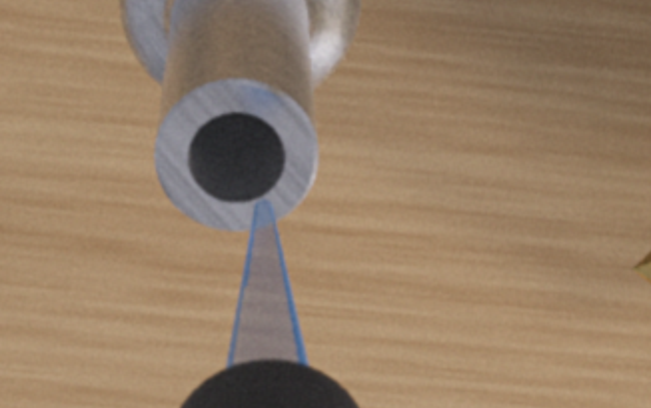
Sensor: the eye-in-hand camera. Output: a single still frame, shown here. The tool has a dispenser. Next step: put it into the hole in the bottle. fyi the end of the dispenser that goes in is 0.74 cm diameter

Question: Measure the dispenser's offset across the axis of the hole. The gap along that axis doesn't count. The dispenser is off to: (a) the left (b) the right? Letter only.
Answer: b
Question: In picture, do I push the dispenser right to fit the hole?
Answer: No
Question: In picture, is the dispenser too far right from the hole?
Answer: Yes
